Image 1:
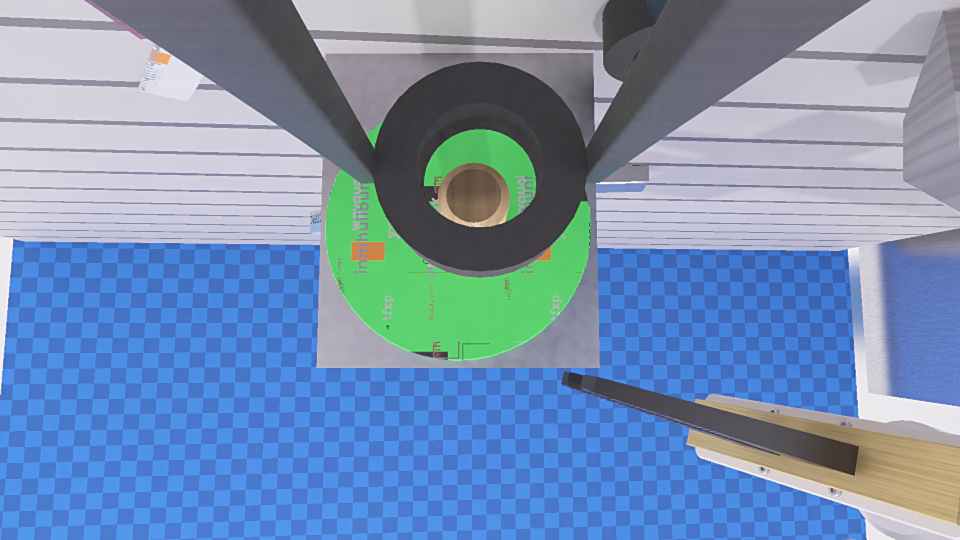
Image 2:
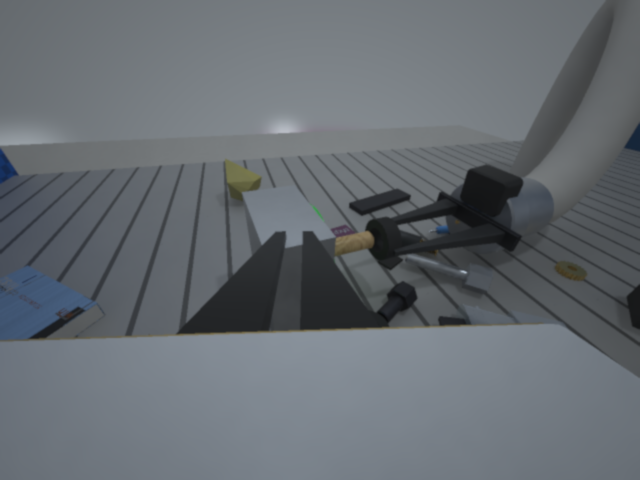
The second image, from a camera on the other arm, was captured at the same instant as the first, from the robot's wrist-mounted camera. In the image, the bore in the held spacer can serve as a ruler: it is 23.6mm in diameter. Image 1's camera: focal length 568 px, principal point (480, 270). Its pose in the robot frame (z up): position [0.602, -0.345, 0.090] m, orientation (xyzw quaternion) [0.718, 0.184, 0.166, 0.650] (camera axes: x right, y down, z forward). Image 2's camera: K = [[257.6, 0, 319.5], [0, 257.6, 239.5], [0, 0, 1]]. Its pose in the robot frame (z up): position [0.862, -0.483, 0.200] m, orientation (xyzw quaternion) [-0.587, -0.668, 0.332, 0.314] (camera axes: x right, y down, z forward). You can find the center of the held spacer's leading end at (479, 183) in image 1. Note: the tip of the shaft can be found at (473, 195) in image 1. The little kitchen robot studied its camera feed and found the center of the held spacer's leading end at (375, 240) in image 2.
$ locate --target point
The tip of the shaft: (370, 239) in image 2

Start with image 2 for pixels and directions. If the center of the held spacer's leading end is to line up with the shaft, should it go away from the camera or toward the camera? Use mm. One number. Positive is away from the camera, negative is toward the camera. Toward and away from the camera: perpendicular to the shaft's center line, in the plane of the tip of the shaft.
0

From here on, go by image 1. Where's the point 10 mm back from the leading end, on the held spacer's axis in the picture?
(479, 170)

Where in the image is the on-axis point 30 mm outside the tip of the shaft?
(471, 154)

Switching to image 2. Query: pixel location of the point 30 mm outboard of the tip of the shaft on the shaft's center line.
(396, 233)

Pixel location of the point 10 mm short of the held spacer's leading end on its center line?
(384, 237)

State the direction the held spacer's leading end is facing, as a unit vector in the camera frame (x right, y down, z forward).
[-0.93, 0.20, -0.32]

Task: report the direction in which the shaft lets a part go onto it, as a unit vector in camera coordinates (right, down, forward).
[-0.92, 0.20, -0.33]

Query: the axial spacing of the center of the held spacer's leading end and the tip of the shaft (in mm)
5 mm

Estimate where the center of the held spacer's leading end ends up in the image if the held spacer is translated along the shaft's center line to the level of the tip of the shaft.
(371, 241)

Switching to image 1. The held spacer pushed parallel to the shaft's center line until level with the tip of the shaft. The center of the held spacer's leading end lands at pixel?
(480, 189)

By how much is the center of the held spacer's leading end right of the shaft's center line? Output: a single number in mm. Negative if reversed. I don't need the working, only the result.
+1

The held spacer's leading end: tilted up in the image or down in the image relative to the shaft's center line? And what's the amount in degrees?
0 degrees
